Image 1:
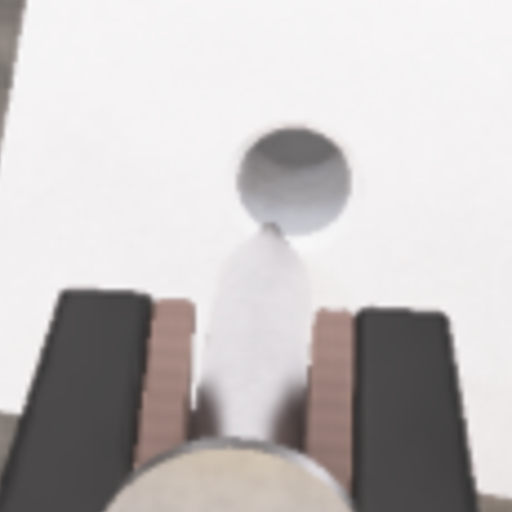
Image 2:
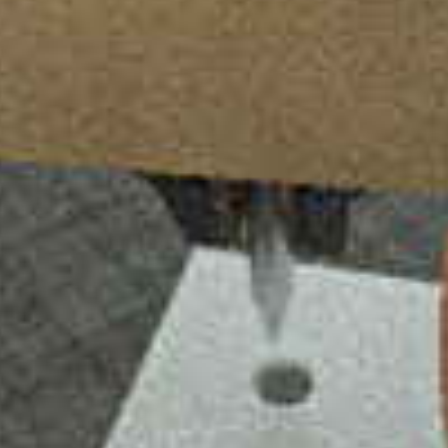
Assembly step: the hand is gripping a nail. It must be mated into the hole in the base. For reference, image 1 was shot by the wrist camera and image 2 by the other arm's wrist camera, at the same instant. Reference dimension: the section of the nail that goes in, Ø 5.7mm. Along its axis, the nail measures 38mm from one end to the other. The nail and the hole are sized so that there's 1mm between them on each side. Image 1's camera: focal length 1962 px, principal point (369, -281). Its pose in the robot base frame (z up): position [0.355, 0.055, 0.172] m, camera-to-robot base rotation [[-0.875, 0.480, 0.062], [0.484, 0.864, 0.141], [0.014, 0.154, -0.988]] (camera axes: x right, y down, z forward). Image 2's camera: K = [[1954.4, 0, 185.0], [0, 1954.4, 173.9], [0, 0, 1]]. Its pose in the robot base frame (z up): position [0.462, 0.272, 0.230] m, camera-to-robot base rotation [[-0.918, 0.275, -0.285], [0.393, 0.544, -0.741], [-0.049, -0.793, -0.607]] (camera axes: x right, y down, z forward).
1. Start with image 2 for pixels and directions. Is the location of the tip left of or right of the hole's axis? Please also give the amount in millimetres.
1.3 mm left
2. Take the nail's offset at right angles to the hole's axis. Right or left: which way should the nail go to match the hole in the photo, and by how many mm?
Right, 1.3 mm
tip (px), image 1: (270, 228)
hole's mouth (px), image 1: (294, 187)
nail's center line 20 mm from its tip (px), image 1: (252, 380)
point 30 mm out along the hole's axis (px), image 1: (280, 413)
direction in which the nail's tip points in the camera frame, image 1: [0.00, -0.15, 0.99]
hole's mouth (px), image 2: (284, 381)
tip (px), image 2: (273, 339)
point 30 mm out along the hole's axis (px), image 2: (279, 207)
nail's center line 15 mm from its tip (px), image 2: (269, 252)
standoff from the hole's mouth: 7.3 mm
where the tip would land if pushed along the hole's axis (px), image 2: (274, 380)
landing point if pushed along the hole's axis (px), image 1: (274, 183)
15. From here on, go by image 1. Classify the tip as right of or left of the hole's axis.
left
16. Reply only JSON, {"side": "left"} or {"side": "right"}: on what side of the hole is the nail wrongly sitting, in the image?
{"side": "left"}
